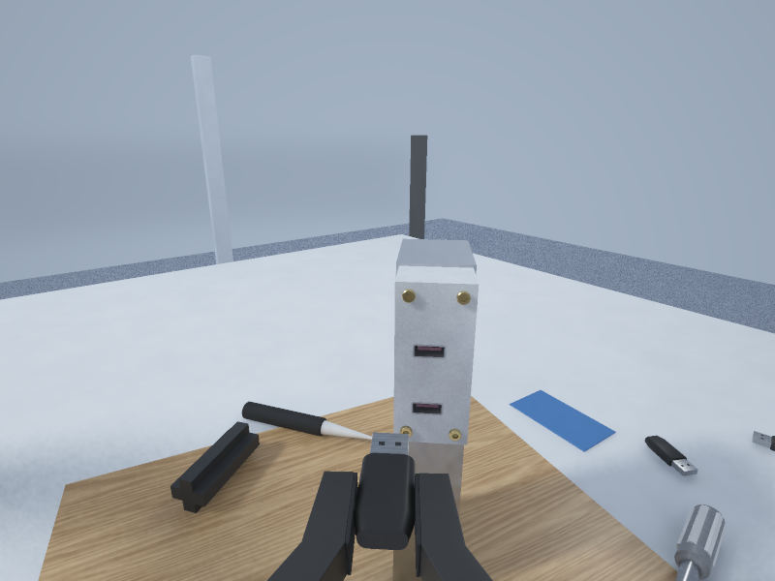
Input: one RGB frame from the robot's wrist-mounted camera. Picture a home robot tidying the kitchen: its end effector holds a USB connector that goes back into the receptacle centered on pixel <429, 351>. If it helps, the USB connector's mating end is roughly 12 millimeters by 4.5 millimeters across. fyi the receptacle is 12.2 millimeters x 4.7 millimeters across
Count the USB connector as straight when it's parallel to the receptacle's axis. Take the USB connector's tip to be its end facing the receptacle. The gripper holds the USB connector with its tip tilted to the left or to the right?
The tip is tilted to the left.
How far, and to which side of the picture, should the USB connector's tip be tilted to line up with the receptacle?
1.8° to the right
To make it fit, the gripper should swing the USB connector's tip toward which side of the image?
Right
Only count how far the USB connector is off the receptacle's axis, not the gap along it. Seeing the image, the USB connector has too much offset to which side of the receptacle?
The left
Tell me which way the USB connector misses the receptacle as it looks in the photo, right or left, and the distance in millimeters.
Left, 11.6 millimeters
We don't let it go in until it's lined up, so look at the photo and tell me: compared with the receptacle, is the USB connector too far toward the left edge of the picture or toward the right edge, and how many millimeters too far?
Toward the left edge, 11.6 mm
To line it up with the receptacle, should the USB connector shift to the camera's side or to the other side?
the camera's side
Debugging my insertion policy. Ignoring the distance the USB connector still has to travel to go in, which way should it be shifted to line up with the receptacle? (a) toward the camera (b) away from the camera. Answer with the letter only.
a
